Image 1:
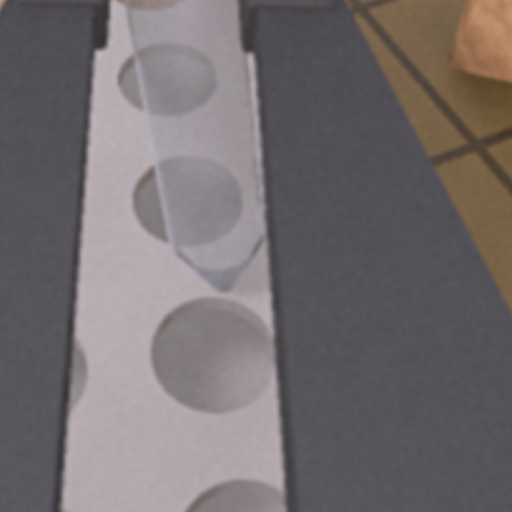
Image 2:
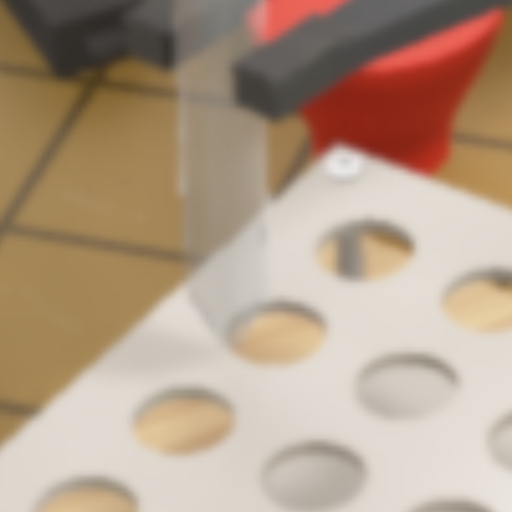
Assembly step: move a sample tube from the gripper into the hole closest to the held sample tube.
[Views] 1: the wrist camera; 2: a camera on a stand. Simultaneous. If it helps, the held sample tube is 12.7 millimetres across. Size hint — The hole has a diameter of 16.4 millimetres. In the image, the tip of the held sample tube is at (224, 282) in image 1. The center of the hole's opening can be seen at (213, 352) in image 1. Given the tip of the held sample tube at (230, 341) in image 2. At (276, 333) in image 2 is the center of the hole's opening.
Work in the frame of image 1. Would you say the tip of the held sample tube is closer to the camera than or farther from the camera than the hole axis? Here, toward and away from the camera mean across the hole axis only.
farther
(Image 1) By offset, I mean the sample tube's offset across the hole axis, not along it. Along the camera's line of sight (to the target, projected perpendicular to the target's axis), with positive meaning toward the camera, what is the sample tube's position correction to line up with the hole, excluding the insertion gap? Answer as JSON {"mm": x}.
{"mm": 9}
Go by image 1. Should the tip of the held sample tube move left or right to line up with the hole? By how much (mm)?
left, 1 mm
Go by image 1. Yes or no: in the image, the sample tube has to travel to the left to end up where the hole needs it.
Yes
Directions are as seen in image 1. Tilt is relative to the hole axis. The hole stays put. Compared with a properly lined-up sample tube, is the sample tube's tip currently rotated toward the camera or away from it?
The tip is rotated 2° toward the camera.
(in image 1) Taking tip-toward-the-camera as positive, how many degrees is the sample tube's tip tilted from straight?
2 degrees
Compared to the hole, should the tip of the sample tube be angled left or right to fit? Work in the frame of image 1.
Left.
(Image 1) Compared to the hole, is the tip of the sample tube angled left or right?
Right.
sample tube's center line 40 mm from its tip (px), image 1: (193, 67)
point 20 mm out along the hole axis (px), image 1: (213, 260)
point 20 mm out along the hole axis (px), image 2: (268, 233)
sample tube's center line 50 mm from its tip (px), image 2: (222, 98)
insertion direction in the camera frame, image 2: [0.08, 0.74, 0.66]
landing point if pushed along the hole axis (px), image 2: (231, 355)
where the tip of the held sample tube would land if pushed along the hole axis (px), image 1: (224, 295)
